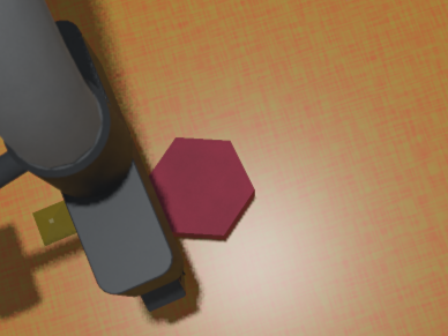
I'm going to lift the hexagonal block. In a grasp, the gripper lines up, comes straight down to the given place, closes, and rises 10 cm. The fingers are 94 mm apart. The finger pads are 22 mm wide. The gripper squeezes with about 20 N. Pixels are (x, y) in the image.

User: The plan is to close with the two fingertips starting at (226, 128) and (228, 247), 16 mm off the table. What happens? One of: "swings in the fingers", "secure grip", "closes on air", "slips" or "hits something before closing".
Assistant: secure grip
